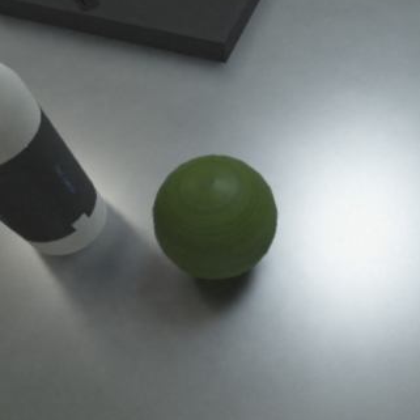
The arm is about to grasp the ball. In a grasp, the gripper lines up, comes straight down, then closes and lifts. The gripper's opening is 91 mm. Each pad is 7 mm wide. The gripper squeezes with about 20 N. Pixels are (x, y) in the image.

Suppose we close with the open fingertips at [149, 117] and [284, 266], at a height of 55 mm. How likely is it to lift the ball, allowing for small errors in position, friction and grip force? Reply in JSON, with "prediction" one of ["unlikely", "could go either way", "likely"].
{"prediction": "unlikely"}
